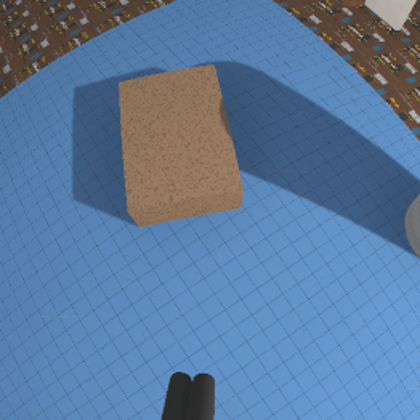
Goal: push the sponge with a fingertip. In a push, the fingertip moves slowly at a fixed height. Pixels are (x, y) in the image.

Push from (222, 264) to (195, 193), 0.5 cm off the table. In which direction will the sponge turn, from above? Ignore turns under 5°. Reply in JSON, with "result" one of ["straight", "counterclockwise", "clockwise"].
{"result": "straight"}
